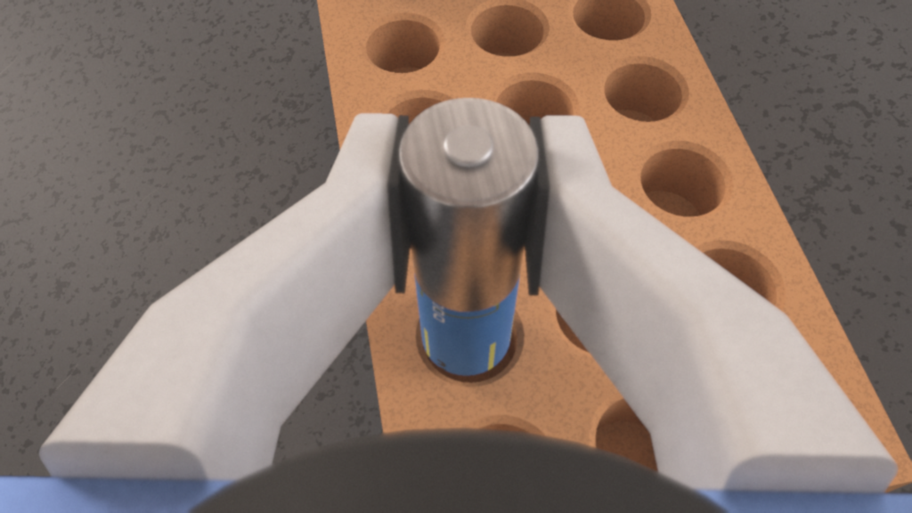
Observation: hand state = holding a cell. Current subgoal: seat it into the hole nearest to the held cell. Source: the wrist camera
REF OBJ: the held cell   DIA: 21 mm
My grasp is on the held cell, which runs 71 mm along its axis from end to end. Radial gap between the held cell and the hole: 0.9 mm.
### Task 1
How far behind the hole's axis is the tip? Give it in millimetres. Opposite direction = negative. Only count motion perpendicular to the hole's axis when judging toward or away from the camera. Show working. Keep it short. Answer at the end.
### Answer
Tip at (466,333), hole at (469,334)
Gap along the axis ≈ 1.1 mm
Pushed straight in, it lands at (466,335)
Its miss has a component of 1.1 px toward the viewer
Scale that way ≈ 3.87 px/mm
Offset = 1.1 / 3.87 = 0.3 mm
Answer: -0.3
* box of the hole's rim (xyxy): [422, 292, 517, 380]
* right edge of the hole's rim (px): (517,335)
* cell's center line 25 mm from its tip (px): (466,285)
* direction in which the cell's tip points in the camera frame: [0.01, 0.50, 0.87]
